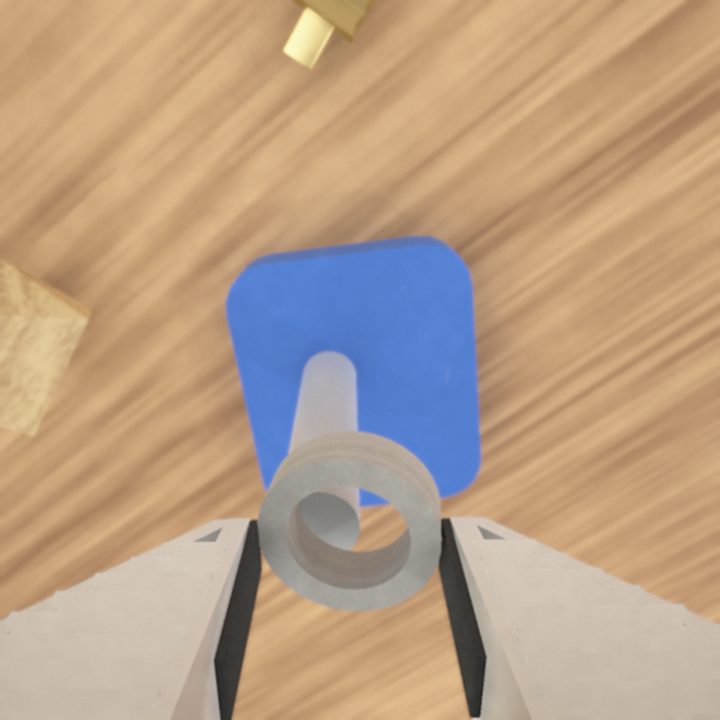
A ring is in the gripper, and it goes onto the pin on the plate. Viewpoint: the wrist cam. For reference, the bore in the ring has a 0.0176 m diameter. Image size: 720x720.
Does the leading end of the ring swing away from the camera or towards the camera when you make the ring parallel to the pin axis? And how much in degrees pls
away, 0.4°
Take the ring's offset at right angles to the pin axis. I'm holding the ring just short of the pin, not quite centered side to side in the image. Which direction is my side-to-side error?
Rightward.
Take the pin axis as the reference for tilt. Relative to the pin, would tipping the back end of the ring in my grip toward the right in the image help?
Yes
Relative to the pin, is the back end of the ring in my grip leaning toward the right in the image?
No
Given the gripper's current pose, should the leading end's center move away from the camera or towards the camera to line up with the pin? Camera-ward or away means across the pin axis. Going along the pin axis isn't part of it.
away
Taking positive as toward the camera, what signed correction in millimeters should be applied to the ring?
-7 mm
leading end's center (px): [354, 504]
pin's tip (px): [317, 527]
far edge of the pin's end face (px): [317, 561]
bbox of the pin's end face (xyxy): [275, 492, 360, 561]
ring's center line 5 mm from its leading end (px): [350, 526]
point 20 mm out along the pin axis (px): [310, 626]
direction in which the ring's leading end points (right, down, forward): [0.12, -0.37, 0.92]
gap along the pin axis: 4 mm
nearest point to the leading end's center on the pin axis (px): [316, 543]
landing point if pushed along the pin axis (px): [354, 489]
